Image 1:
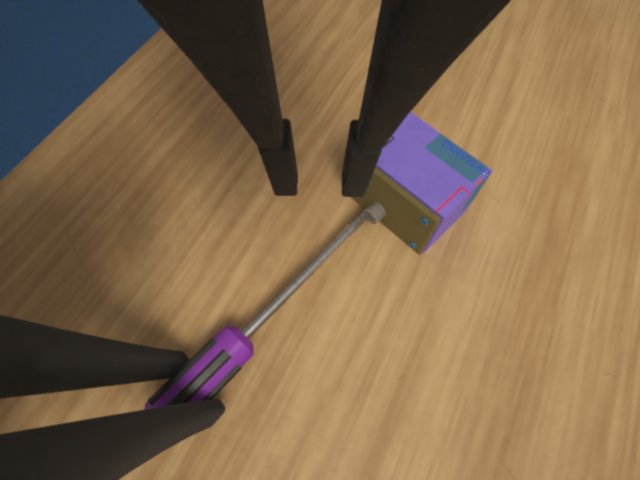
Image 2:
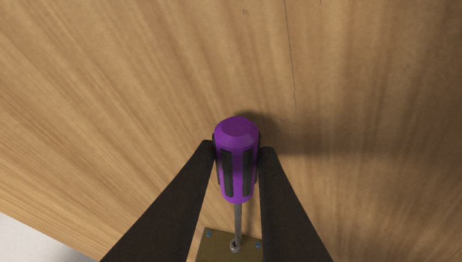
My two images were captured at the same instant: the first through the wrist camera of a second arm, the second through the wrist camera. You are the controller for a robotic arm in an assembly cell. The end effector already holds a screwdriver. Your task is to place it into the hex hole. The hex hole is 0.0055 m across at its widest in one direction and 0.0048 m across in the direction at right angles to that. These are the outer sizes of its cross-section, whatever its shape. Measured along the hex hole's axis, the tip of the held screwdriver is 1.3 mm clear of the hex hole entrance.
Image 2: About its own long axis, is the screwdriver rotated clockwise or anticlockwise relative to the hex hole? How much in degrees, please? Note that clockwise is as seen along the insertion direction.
Hard to tell from this view: somewhere between 6° clockwise and 31° anticlockwise. I'd look again from closer, or from another side.
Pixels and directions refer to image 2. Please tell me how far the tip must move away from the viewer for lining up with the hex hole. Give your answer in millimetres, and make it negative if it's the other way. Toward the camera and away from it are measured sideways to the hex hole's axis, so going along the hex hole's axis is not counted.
0.6
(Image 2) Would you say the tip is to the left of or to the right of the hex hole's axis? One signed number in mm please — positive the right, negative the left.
2.4
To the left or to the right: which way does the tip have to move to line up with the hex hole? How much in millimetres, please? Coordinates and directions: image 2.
Left, 2.4 mm
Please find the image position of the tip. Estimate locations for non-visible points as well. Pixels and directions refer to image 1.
(364, 215)
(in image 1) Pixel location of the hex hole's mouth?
(369, 217)
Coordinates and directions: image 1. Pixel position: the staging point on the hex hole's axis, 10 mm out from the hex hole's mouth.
(356, 229)
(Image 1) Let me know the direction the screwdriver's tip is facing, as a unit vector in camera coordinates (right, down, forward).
[0.67, -0.65, 0.35]
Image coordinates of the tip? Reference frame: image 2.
(238, 244)
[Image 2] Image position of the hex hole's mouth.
(235, 243)
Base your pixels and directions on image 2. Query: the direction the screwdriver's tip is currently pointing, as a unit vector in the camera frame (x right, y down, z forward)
[0.03, 0.72, 0.70]
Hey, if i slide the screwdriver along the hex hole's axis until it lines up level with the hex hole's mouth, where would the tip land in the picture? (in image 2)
(238, 245)
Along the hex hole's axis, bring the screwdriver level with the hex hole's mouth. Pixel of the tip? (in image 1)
(366, 213)
